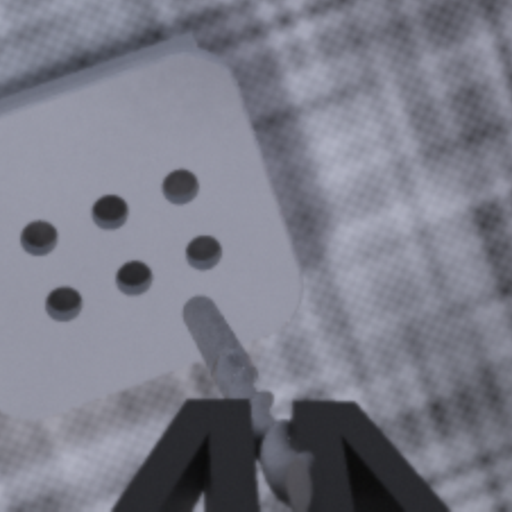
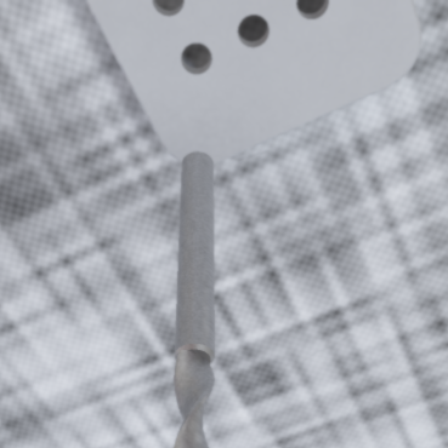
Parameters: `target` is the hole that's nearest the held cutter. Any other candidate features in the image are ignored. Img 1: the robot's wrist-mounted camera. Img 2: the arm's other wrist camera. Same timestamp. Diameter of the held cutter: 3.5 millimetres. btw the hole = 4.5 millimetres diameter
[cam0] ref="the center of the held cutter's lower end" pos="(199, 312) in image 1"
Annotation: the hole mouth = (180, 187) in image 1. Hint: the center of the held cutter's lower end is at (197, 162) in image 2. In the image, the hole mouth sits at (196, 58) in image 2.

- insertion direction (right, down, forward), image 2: [-0.02, -0.60, 0.80]
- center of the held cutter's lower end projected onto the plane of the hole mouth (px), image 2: (196, 59)
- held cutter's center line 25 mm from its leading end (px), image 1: (230, 366)

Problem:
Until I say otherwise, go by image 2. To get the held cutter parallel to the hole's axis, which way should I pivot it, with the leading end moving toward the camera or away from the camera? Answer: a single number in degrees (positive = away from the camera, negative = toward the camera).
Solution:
14

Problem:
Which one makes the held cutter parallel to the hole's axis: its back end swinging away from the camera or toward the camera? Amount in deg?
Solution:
14° toward
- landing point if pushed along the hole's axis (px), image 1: (180, 186)
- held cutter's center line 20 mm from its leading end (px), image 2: (195, 300)
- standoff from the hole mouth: 36.5 mm
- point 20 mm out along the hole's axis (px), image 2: (196, 107)

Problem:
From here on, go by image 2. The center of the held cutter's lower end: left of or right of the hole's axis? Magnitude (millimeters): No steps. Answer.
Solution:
0.0 mm
